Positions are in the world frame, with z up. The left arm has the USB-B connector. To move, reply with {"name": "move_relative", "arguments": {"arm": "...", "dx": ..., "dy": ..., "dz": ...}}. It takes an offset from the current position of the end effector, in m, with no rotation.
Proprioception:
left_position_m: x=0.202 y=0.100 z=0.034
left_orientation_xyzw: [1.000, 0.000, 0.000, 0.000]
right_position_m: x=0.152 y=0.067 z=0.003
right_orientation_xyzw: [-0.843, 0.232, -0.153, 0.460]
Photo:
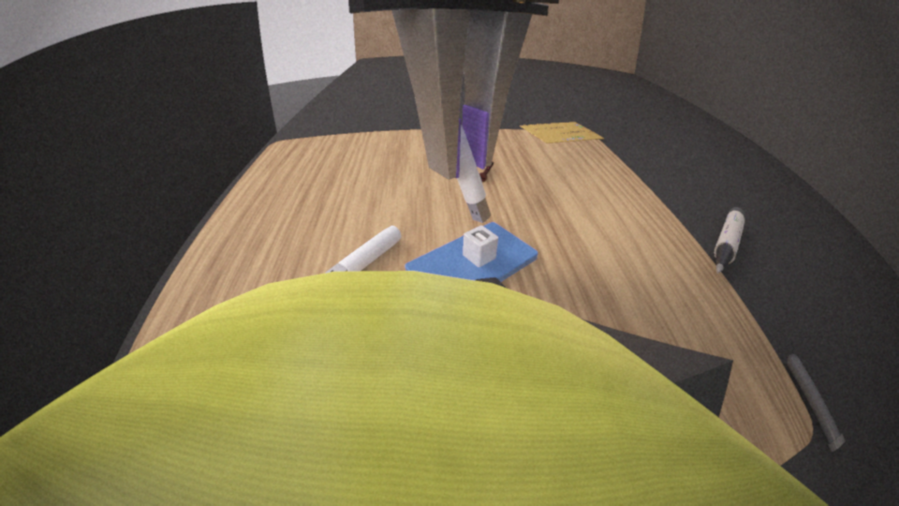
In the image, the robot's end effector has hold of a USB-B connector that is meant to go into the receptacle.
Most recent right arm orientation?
[-0.843, 0.232, -0.153, 0.460]
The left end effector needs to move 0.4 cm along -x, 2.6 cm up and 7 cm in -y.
{"name": "move_relative", "arguments": {"arm": "left", "dx": -0.004, "dy": -0.070, "dz": 0.026}}
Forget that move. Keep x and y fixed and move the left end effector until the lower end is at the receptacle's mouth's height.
{"name": "move_relative", "arguments": {"arm": "left", "dx": 0.000, "dy": 0.000, "dz": -0.010}}
